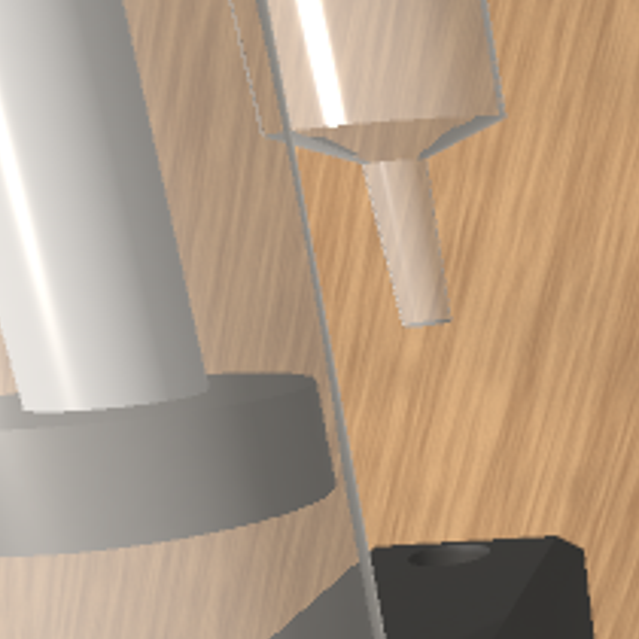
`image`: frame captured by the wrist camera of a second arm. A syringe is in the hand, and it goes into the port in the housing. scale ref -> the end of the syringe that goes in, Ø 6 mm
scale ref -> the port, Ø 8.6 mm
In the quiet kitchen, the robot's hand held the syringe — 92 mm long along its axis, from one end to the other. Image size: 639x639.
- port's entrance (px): (449, 554)
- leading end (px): (427, 323)
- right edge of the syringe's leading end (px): (451, 320)
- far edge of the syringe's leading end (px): (426, 321)
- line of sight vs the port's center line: 76 degrees
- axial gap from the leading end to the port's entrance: 23.9 mm
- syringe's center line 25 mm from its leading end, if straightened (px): (384, 46)
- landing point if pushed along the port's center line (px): (462, 552)
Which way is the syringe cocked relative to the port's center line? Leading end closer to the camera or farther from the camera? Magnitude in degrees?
farther, 2 degrees
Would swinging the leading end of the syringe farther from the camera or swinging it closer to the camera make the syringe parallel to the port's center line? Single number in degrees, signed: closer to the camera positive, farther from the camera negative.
2
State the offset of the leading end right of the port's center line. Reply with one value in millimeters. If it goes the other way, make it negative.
1.4
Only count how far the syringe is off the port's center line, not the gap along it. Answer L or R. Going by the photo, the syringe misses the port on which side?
R
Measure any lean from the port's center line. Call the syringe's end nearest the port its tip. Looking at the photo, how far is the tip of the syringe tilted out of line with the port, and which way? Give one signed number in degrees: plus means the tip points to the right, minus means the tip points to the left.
3°
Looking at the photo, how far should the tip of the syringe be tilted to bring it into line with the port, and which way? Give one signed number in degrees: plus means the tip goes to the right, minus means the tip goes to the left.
-3°
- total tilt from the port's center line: 3 degrees
